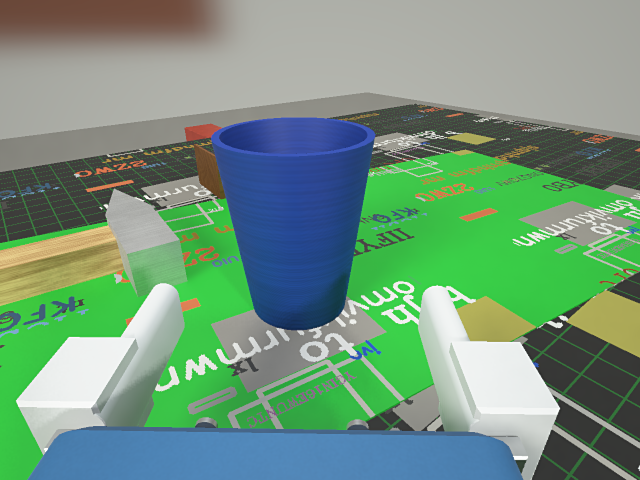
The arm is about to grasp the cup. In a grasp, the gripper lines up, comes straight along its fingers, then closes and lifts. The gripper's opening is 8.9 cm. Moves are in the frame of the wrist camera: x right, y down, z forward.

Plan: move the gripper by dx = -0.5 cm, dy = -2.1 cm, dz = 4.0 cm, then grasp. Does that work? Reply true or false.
false
